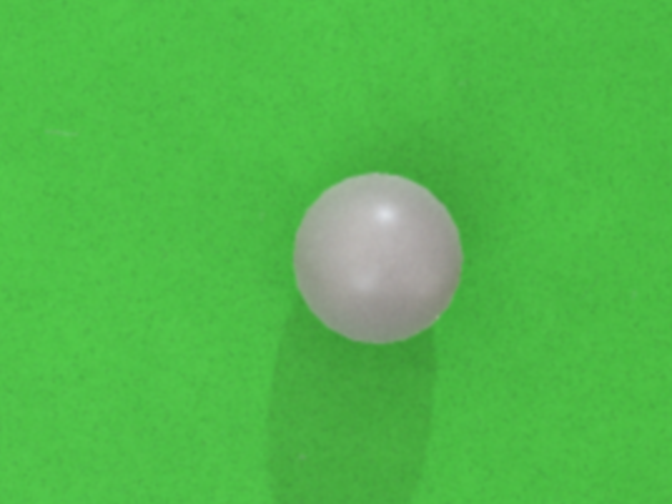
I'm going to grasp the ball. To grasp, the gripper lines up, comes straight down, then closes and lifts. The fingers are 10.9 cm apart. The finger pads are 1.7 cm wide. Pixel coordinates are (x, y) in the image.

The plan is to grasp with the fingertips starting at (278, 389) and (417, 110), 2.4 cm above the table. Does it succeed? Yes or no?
Yes
